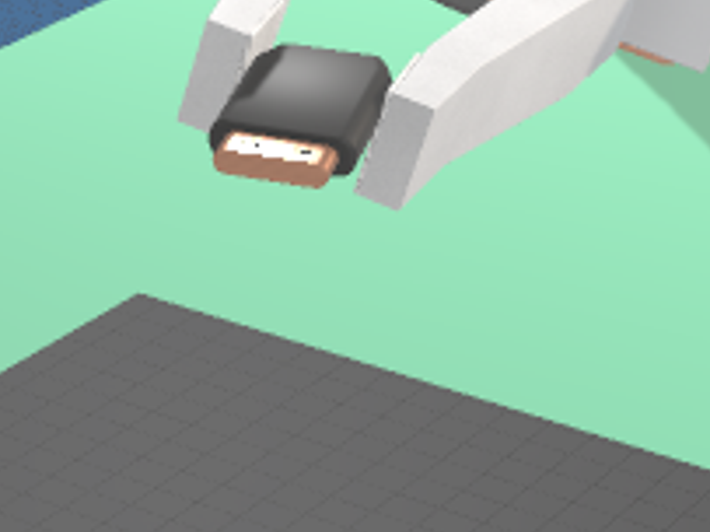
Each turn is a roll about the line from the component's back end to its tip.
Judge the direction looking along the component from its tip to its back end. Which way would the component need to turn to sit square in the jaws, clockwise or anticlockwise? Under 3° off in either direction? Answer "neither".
Clockwise
